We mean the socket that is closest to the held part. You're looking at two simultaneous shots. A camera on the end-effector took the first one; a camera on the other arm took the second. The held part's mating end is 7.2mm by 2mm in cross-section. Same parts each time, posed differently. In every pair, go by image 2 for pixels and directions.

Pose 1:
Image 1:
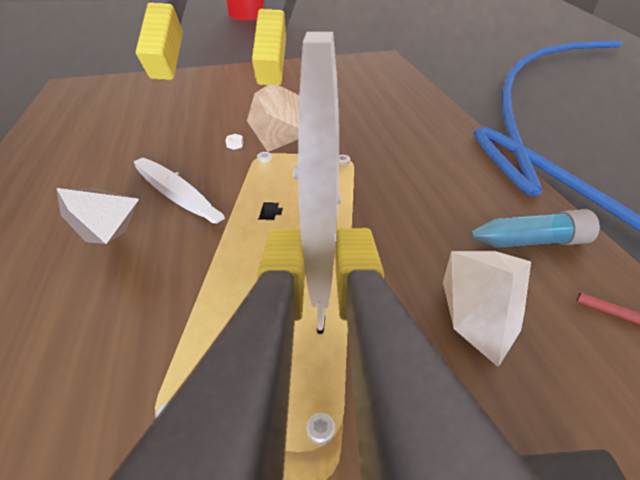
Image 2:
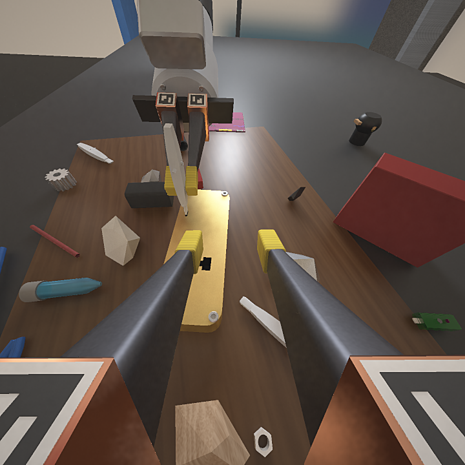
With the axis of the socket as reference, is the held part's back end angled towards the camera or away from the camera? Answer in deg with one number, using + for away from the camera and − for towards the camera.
0
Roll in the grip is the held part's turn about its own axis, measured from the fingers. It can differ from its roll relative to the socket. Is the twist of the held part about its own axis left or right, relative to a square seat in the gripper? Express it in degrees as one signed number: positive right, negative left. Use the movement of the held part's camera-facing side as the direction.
-5
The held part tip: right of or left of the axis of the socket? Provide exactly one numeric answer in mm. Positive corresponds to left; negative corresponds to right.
0
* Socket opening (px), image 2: (186, 213)
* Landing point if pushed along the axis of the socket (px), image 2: (186, 213)
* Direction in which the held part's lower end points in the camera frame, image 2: [-0.04, 0.59, 0.81]

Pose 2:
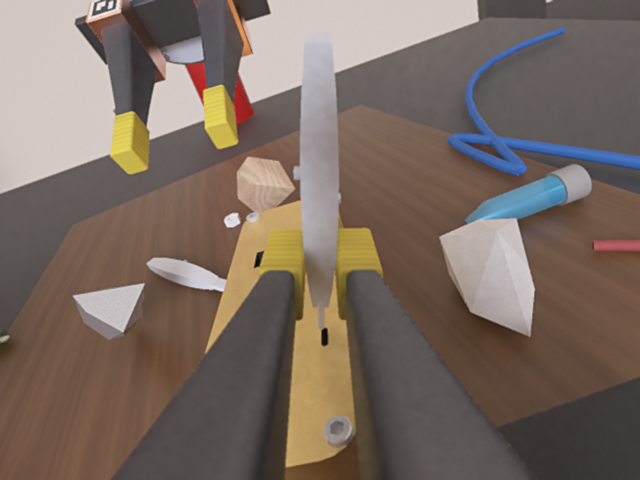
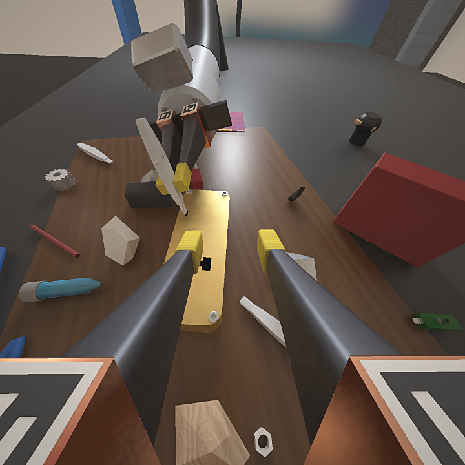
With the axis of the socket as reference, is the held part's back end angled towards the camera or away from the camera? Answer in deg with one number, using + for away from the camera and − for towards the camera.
+16
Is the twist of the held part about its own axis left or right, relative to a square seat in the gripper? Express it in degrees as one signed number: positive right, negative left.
0
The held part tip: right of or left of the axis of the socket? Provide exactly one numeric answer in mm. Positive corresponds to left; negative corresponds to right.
+1
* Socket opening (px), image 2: (186, 213)
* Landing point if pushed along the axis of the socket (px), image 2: (186, 215)
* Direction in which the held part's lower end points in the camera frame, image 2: [0.23, 0.72, 0.65]

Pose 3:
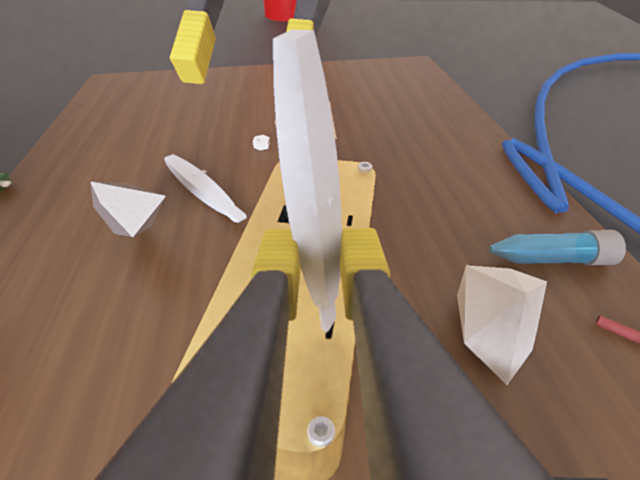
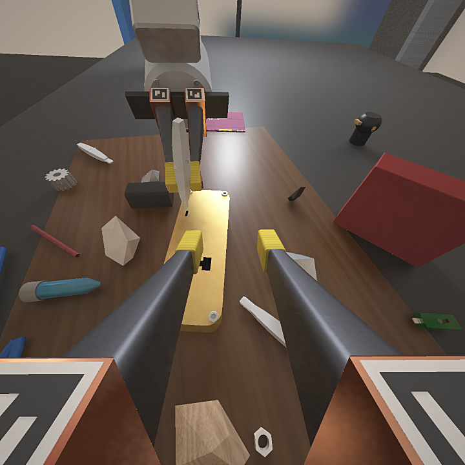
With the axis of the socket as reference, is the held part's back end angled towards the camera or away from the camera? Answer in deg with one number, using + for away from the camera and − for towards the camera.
-3
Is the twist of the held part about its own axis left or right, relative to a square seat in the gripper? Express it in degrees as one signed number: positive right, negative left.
-30
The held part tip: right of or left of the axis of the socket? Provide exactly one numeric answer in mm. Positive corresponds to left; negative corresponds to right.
0
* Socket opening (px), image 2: (186, 213)
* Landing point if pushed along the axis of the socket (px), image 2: (186, 212)
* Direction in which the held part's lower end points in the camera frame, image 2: [-0.13, 0.56, 0.82]

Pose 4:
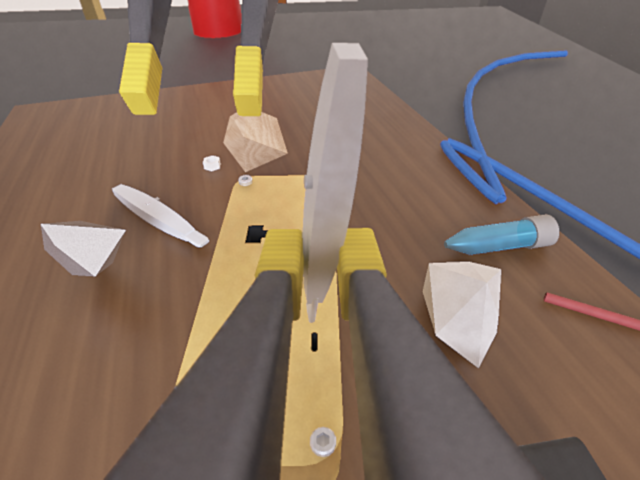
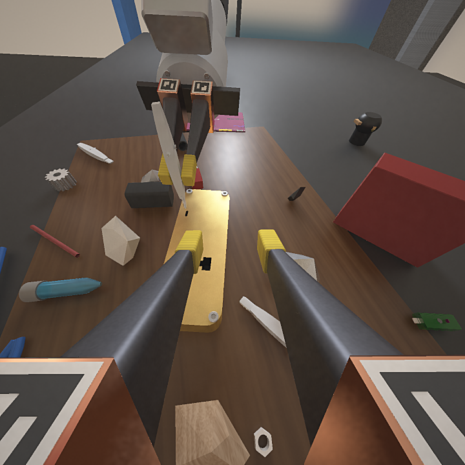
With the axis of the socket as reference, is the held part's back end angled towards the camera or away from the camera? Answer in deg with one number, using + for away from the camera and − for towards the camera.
+8
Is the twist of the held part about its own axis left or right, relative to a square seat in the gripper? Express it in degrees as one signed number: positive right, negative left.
+10
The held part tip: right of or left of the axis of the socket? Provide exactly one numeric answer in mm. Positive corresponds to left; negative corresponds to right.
0
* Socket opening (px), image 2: (186, 213)
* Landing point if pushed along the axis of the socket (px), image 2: (187, 215)
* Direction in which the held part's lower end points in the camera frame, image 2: [0.06, 0.68, 0.73]
